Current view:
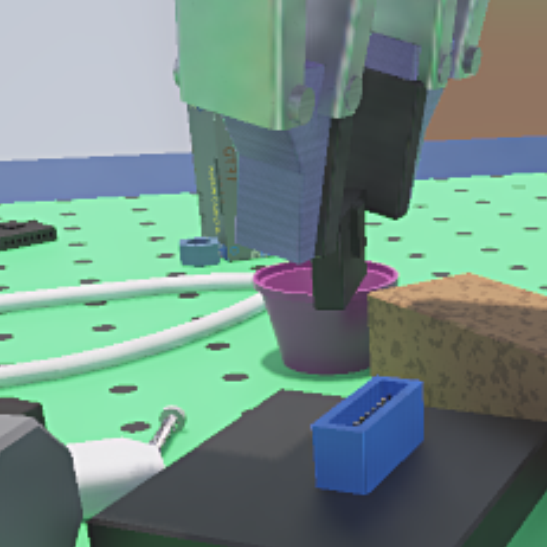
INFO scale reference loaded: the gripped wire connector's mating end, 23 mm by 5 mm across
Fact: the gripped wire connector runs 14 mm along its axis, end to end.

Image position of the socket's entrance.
(369,402)
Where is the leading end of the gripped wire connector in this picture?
(341,291)
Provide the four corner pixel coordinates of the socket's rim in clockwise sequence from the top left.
(326,423), (381,379), (409,383), (357,427)
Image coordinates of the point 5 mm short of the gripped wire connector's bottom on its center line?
(340,261)
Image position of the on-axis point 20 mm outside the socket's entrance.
(364,289)
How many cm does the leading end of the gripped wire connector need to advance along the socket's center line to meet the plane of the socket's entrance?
2.1 cm
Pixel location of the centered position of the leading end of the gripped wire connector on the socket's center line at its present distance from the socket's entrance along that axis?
(364,285)
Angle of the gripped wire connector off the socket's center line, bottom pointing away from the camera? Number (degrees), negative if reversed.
0
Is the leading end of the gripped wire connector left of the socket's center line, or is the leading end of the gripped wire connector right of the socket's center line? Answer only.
Left
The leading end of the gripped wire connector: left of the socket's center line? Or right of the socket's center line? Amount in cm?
0.4 cm left
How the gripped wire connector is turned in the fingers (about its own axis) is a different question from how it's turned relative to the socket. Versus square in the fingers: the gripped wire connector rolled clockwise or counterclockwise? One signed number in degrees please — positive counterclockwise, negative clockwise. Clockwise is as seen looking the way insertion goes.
15
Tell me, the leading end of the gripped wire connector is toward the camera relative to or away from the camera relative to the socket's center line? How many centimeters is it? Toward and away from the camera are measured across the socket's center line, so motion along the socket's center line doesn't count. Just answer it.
0.4 cm toward
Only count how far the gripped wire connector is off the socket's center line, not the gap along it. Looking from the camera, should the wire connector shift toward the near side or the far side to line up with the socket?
Far side
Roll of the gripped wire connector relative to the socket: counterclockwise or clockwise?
Counterclockwise
